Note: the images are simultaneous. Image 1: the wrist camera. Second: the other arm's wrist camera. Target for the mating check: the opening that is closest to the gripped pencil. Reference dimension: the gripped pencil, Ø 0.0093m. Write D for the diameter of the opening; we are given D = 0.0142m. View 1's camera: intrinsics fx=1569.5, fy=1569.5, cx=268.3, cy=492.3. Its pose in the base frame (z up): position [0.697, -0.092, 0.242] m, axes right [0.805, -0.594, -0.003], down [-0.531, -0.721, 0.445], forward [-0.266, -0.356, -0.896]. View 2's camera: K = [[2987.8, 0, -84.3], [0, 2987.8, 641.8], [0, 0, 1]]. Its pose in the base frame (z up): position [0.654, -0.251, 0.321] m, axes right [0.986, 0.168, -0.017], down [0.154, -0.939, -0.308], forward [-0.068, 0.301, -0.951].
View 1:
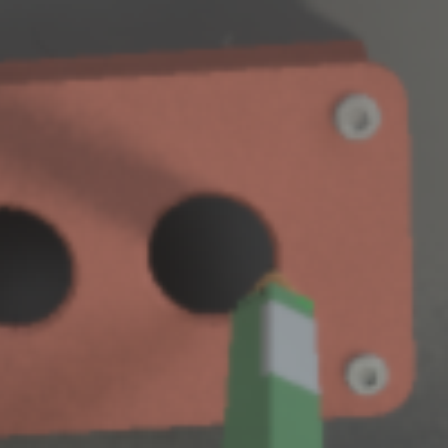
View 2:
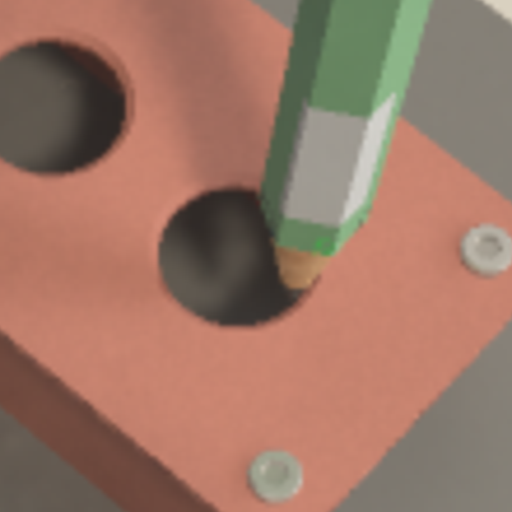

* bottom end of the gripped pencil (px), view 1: [274, 271]
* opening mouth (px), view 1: [209, 259]
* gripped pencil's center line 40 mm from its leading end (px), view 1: [274, 416]
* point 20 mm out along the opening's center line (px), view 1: [202, 321]
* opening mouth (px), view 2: [236, 251]
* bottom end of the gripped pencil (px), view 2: [291, 295]
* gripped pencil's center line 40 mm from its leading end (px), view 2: [346, 75]
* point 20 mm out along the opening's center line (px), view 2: [256, 148]
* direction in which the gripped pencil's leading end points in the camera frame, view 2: [0.02, 0.31, 0.95]
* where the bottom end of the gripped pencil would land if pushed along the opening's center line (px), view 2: [288, 307]
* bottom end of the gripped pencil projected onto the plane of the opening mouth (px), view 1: [274, 264]

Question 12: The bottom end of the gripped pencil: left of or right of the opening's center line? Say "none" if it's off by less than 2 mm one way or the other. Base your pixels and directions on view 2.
right

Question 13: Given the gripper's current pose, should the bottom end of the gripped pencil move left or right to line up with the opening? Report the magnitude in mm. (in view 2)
left, 6 mm

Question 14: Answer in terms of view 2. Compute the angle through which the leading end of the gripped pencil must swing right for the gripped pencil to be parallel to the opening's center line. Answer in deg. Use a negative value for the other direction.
0

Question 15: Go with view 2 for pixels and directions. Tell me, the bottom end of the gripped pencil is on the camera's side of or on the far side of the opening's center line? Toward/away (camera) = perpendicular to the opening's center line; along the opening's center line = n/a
camera's side

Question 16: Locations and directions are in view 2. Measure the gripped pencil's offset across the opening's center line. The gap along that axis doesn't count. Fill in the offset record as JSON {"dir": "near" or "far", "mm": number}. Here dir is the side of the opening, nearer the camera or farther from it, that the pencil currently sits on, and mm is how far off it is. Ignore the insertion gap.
{"dir": "near", "mm": 4}
